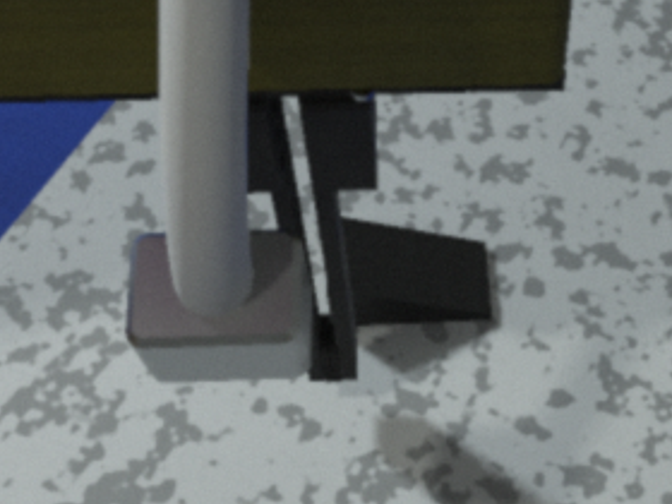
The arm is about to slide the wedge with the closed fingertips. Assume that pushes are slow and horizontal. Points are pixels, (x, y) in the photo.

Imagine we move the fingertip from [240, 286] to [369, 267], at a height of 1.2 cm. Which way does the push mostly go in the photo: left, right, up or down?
right

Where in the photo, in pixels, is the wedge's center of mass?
[389, 274]

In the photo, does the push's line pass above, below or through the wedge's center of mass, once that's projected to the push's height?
Through it

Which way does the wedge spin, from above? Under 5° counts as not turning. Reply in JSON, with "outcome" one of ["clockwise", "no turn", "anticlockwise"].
{"outcome": "no turn"}
